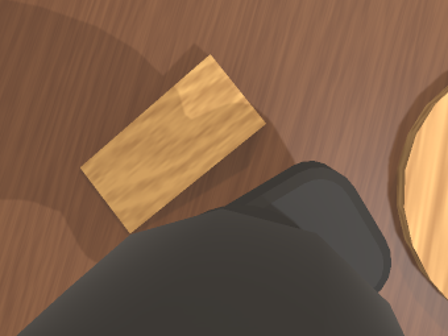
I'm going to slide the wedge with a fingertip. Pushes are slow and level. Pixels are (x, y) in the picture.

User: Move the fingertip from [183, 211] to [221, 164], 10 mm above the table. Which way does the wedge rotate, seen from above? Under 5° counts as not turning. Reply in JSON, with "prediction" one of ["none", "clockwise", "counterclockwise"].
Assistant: {"prediction": "none"}
